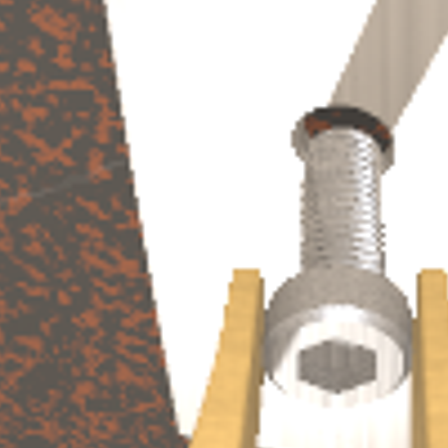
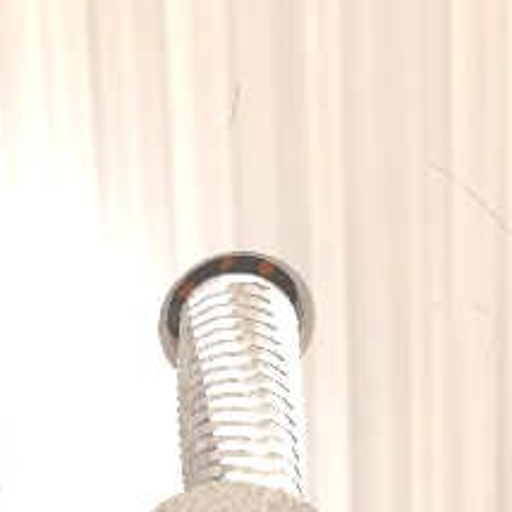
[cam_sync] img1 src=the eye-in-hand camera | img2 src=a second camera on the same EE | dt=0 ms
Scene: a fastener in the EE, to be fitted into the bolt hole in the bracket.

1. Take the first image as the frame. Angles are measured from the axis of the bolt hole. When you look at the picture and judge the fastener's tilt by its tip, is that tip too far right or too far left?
The tip is too far left.
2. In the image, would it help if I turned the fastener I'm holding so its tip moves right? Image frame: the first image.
Yes
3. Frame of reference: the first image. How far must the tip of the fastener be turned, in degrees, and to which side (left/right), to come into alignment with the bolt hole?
8.8 degrees, right
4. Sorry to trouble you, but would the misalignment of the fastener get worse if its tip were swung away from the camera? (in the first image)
Yes
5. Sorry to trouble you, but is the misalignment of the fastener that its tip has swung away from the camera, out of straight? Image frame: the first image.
Yes
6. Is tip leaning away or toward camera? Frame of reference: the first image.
away
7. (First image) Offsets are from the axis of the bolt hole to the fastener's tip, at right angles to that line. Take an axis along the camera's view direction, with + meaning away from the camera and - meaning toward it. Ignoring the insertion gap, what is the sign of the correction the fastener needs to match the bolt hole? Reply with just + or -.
-
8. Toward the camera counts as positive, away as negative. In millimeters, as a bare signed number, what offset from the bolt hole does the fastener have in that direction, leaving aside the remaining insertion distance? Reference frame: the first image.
-0.8
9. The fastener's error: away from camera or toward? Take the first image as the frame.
Away from the camera.
